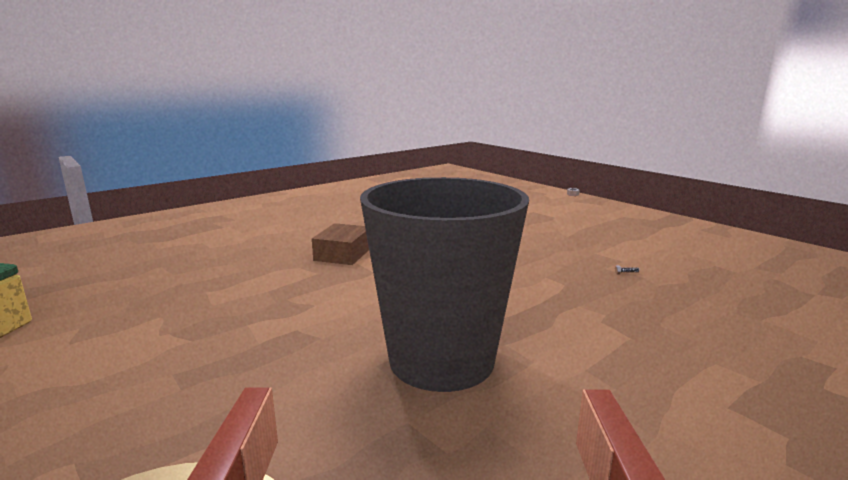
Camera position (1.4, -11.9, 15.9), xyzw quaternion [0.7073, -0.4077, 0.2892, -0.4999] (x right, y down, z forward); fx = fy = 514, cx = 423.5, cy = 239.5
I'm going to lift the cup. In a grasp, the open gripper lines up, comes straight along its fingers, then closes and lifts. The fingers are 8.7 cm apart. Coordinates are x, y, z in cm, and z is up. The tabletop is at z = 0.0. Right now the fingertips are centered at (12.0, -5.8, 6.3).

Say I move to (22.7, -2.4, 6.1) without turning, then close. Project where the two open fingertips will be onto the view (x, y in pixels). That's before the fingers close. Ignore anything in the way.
(385, 272) and (563, 272)

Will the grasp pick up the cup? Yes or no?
No

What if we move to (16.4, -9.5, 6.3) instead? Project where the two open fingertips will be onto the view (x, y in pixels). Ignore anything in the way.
(457, 375) and (728, 377)

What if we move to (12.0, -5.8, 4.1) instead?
(282, 475) and (571, 477)
